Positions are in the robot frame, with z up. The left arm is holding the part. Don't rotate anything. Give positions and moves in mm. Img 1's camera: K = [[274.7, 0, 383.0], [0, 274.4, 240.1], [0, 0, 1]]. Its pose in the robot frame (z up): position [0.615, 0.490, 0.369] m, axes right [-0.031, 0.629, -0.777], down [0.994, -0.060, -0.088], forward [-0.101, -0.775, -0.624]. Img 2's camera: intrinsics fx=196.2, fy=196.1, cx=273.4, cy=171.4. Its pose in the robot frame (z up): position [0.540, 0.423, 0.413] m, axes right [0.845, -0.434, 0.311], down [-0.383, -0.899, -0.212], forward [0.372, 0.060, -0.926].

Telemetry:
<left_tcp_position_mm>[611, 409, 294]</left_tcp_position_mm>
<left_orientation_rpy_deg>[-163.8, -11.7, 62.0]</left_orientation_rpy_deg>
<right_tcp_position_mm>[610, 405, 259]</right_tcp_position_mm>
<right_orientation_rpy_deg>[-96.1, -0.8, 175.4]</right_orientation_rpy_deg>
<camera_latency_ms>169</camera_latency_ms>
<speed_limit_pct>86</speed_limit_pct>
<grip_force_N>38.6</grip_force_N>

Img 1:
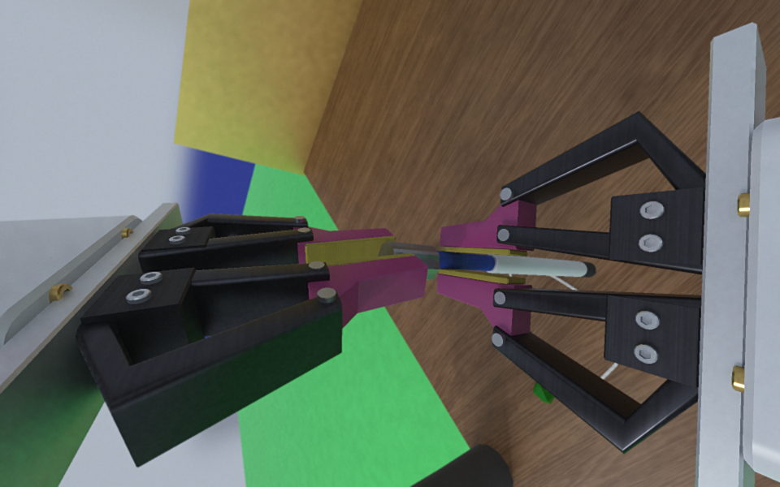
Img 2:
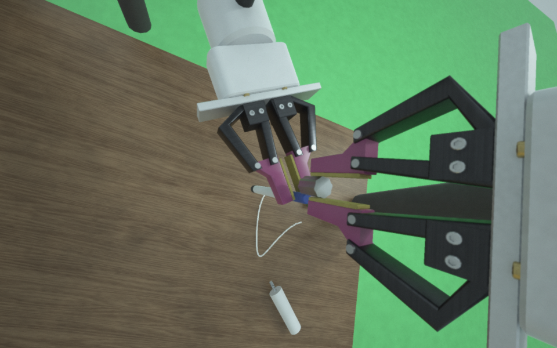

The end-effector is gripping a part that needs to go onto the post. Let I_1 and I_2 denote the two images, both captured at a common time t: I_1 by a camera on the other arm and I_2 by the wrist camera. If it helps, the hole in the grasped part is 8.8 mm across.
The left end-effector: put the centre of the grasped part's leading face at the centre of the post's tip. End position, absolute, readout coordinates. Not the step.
[609, 399, 290]
